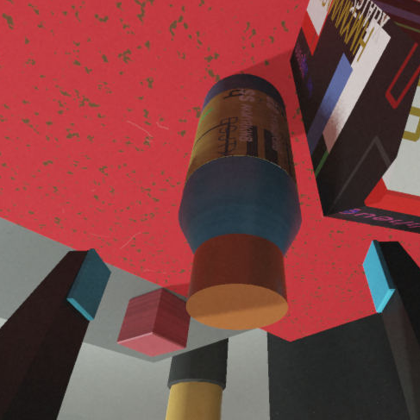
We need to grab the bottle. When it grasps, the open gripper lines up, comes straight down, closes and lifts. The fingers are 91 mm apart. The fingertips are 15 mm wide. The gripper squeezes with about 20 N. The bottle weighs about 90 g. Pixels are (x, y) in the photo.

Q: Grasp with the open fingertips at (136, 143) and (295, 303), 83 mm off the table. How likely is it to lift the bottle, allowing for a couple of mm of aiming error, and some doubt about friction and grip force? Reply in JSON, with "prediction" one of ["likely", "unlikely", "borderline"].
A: {"prediction": "likely"}
